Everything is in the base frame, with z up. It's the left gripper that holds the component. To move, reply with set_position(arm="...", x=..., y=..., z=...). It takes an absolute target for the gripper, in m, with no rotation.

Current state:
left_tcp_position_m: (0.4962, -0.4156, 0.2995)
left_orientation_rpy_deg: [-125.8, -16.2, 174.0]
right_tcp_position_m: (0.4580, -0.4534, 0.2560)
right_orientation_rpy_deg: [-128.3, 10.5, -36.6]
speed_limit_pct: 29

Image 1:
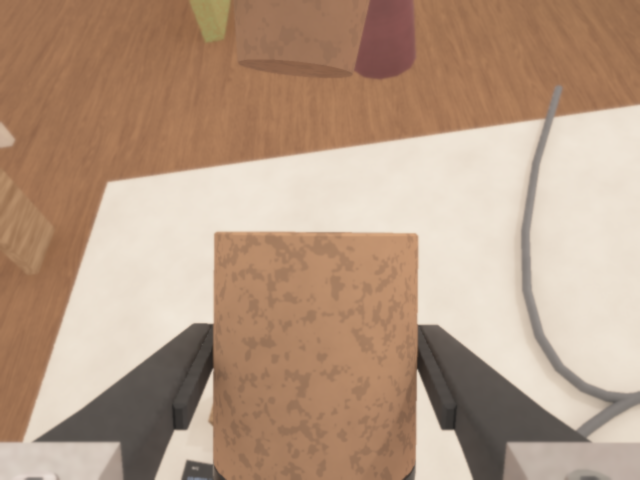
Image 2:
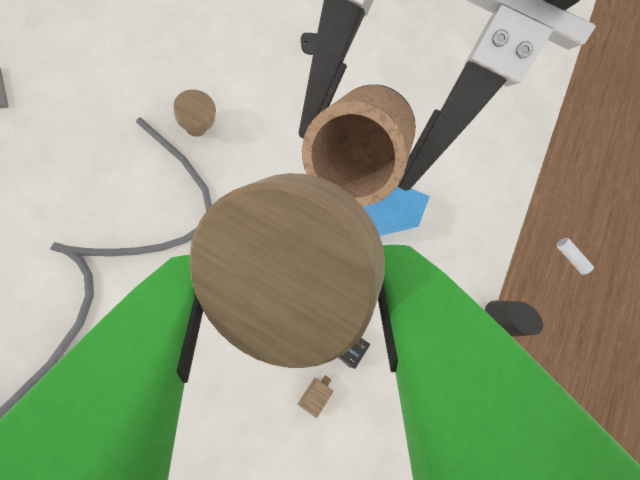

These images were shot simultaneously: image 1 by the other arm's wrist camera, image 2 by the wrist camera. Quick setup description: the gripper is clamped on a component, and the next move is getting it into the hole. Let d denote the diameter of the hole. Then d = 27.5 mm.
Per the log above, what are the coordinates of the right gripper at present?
(0.4580, -0.4534, 0.2560)
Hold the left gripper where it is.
set_position(arm="left", x=0.4962, y=-0.4156, z=0.2995)
